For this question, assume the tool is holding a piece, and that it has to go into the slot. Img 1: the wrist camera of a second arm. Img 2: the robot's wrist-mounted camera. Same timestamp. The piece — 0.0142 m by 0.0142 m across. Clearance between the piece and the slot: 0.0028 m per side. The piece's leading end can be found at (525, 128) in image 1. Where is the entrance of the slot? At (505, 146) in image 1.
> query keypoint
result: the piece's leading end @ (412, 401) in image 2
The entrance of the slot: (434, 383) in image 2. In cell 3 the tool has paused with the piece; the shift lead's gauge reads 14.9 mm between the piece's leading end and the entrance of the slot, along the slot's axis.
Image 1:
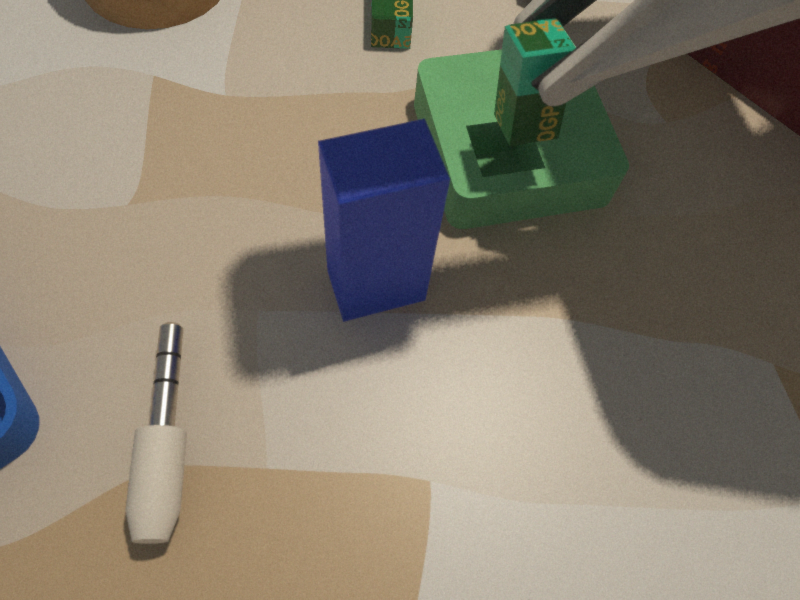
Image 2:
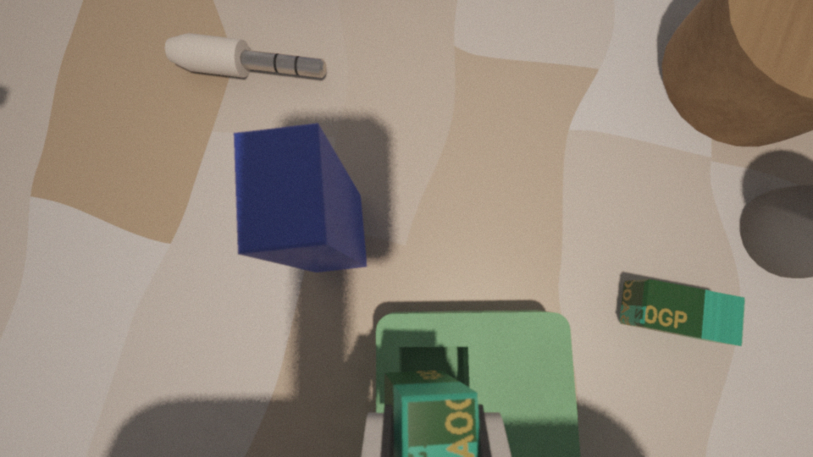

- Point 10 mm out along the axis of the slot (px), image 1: (511, 124)
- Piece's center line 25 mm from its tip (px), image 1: (538, 49)
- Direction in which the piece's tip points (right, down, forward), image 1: [0.01, 0.61, 0.79]
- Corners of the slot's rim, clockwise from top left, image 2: (399, 347), (468, 346), (470, 420), (399, 420)
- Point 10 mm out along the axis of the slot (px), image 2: (435, 391)
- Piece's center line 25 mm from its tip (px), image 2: (437, 430)
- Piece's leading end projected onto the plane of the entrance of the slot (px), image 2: (413, 387)
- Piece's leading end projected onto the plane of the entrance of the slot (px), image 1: (514, 161)

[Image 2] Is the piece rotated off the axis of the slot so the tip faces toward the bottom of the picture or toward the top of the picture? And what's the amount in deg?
Down, 1°

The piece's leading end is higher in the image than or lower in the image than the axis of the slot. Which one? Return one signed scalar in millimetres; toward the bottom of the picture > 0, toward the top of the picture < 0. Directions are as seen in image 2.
+1

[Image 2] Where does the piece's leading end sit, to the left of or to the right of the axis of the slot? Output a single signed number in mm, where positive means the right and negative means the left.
-6

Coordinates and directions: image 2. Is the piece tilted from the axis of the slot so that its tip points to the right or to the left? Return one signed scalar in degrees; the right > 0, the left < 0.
-12
